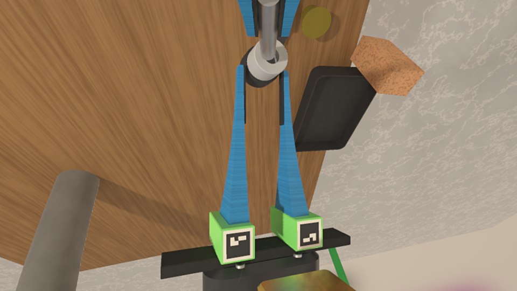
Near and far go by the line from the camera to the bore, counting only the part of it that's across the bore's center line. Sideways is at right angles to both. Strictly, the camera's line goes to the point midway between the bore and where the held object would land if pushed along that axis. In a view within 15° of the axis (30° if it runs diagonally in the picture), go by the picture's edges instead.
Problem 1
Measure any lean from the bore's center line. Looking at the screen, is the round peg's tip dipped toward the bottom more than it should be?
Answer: Yes
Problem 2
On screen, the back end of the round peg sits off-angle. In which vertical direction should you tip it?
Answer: Down
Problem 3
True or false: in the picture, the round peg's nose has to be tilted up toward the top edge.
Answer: True
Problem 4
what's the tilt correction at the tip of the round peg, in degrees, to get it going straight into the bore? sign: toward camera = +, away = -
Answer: +16°
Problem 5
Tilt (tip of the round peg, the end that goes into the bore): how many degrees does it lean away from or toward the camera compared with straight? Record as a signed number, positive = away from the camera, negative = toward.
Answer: 16°
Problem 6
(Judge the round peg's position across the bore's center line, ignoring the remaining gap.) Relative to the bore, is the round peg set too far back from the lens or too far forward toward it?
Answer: Too far forward toward the lens, 3.5 mm.
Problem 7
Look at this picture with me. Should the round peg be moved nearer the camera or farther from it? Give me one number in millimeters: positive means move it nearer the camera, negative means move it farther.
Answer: -3.5 mm
